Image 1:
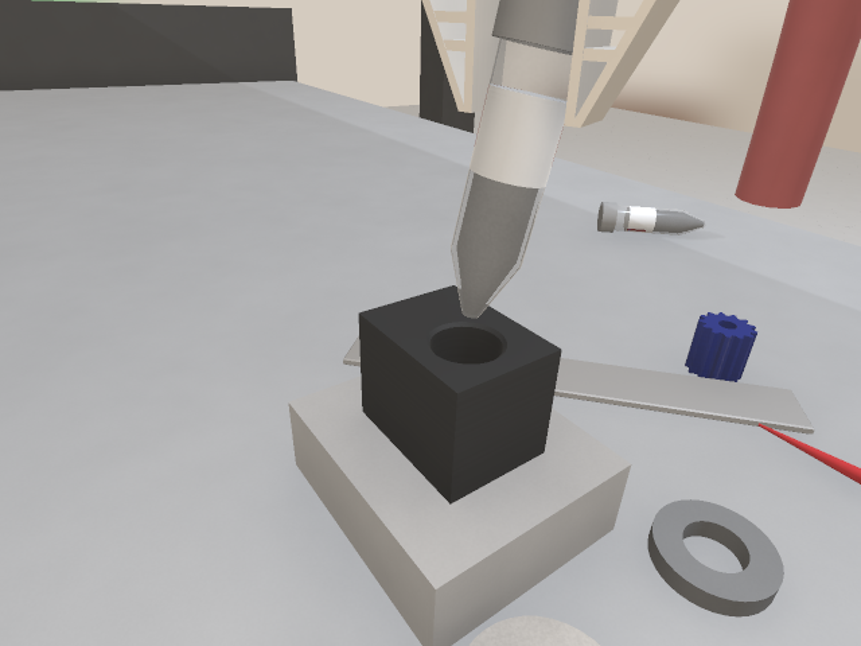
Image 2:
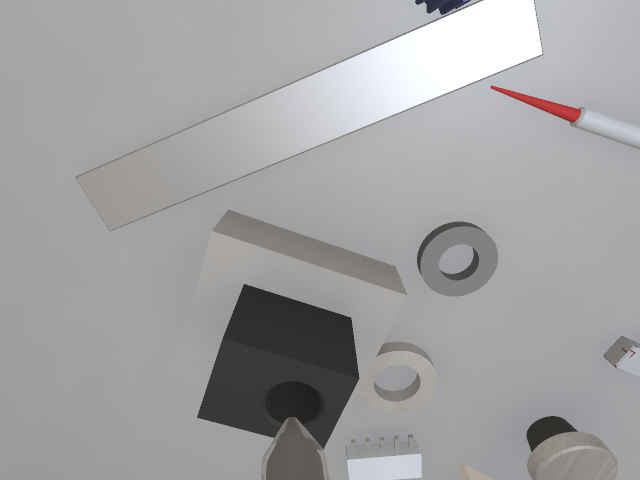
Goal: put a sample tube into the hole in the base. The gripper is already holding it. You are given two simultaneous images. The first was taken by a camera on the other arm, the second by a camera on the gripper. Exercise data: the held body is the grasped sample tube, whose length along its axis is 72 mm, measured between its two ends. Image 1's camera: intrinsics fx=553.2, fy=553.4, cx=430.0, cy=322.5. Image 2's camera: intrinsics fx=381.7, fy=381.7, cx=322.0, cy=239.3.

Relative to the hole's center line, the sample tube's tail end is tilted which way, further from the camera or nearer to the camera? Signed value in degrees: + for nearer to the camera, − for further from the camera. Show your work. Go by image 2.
Tip at (291, 423)
10 mm back along its center line: (293, 447)
If it were straight, that would be at (289, 451)
The difference has a component of 3.7 px nearer to the camera
At about 2.5 px/mm, that's 3.7 / 2.5 = 1.5 mm
Its tail end leans asin(1.5 / 10) = 9° that way, so its tip points further from the camera
Answer: 9
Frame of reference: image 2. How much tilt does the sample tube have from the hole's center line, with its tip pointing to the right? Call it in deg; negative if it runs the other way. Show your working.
Tip at (291, 423)
10 mm back along its center line: (293, 447)
If it were straight, that would be at (289, 451)
The difference has a component of 3.7 px to the right
At about 3.45 px/mm, that's 3.7 / 3.45 = 1.1 mm
Its tail end leans asin(1.1 / 10) = 6° that way, so its tip points to the left
Answer: -6
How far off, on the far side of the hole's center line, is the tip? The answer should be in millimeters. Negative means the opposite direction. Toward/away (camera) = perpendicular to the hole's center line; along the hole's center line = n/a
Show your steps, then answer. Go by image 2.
Image 2: tip at (291, 423), hole at (293, 406)
Image 1: tip at (470, 314), hole at (466, 341)
Let g be the gap along the axis, d the offset away from image 2's camera, and s the offset to the right in image 2
s ≈ 0.0 mm
In image 2 it looks 4.9 mm out along the axis: 0.71 g + 0.7 d = 4.9
In image 1 it looks 7.1 mm out along the axis: 0.86 g - 0.43 d - 0.29 s = 7.1
Solving: g = 7.8 mm, d = -0.9 mm
Answer: -0.9
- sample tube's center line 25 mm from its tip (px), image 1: (495, 221)
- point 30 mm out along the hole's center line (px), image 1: (474, 232)
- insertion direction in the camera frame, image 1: [-0.03, 0.87, 0.49]
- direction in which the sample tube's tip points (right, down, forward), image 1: [-0.20, 0.87, 0.44]
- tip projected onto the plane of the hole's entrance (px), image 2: (293, 404)
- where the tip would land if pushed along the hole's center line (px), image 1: (468, 340)
